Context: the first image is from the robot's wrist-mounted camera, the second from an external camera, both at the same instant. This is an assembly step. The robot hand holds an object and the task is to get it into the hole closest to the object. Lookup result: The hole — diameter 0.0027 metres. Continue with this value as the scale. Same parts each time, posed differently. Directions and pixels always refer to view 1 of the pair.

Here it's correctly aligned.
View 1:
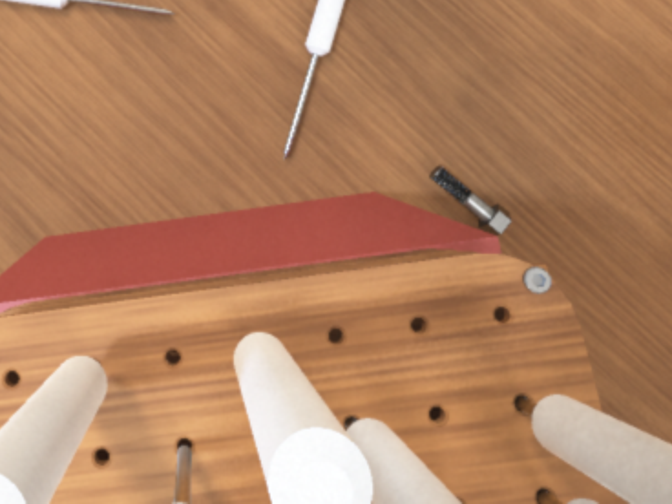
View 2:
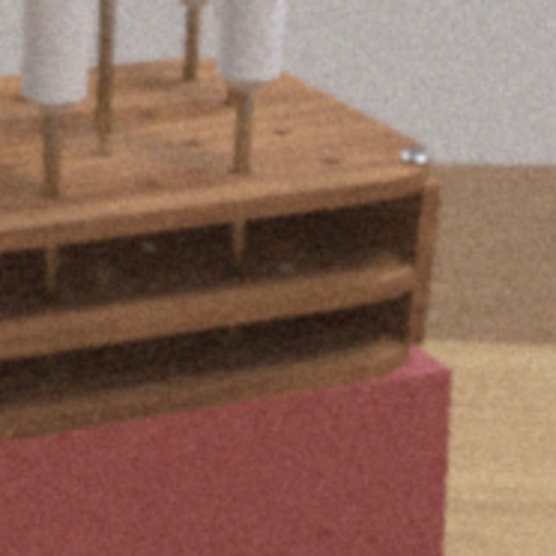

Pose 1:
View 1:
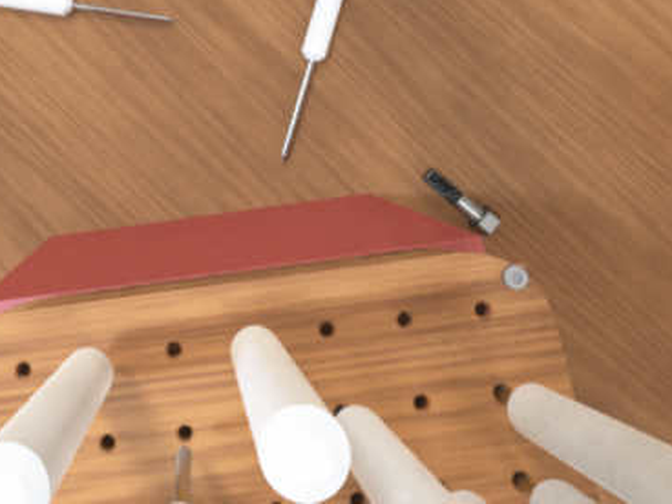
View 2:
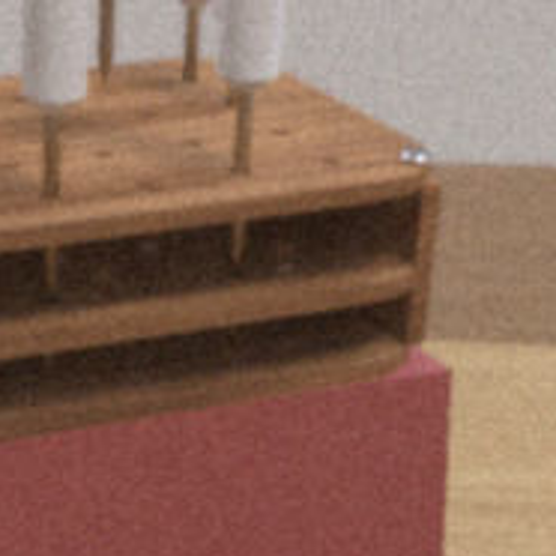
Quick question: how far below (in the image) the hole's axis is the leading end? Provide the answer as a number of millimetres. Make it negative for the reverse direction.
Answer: -0.2
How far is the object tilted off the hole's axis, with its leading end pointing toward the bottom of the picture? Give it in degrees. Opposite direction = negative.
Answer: 0
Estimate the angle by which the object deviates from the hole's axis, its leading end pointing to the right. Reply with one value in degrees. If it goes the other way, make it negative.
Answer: 0

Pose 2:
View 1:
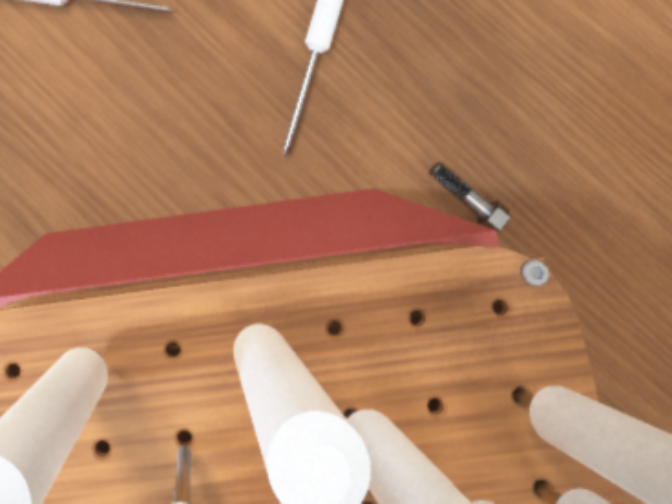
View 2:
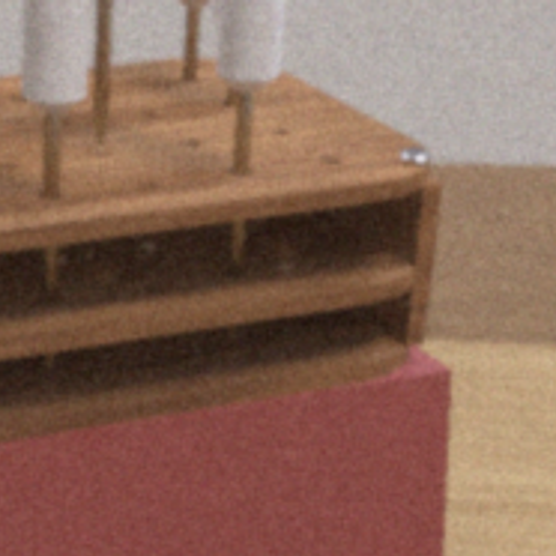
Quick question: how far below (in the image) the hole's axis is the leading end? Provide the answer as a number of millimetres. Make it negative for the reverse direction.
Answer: 1.2
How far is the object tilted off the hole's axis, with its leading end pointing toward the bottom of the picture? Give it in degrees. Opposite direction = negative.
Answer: 0
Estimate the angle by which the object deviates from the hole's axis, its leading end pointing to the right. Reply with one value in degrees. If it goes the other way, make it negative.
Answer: 0

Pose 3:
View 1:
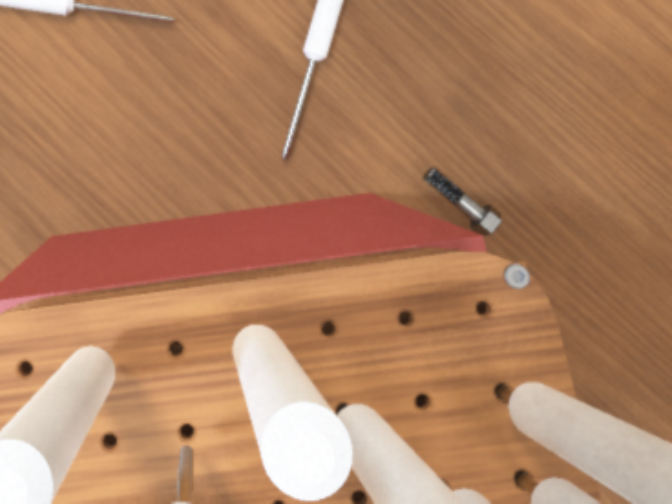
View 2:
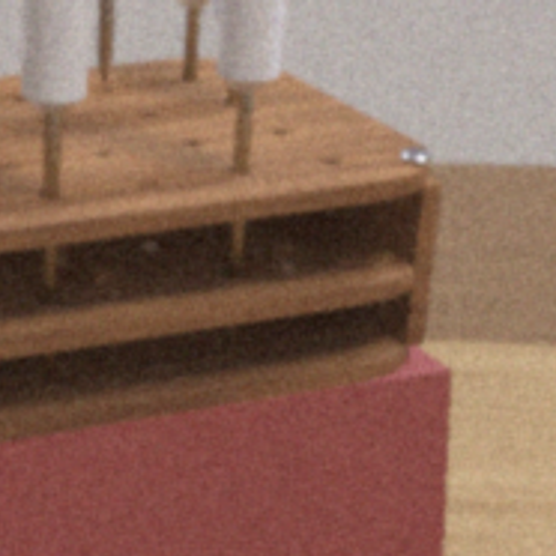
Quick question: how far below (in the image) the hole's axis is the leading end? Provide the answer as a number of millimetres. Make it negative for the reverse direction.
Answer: -0.1
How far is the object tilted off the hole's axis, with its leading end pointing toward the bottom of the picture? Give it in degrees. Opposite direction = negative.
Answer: 0
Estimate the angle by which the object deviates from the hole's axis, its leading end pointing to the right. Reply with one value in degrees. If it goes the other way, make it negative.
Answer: 0
